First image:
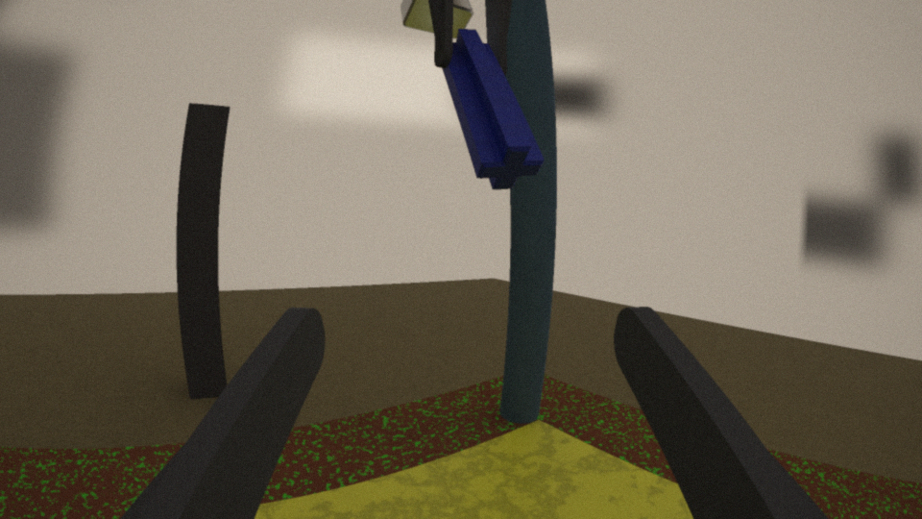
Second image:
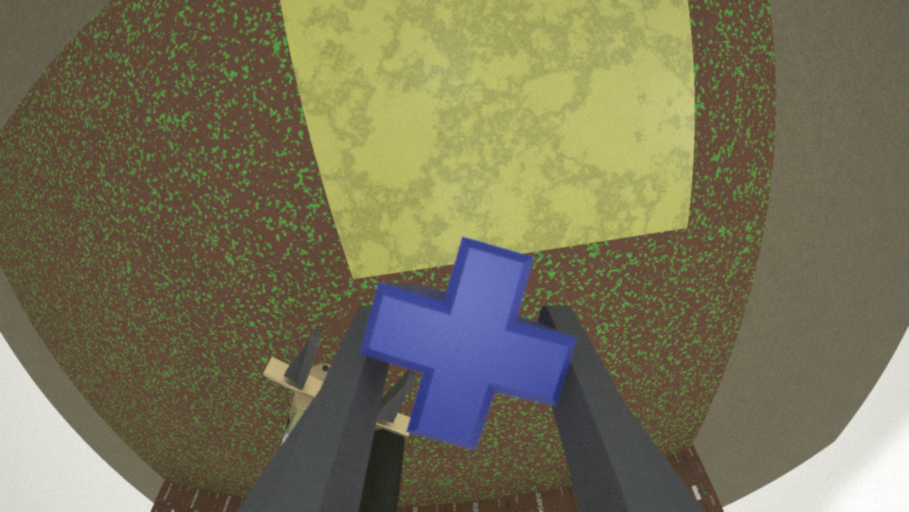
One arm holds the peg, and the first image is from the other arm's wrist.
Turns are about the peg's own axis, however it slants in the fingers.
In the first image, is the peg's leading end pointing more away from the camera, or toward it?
toward

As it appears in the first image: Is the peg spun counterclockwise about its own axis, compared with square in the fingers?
yes

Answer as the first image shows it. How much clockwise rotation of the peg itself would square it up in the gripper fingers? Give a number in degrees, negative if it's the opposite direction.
16
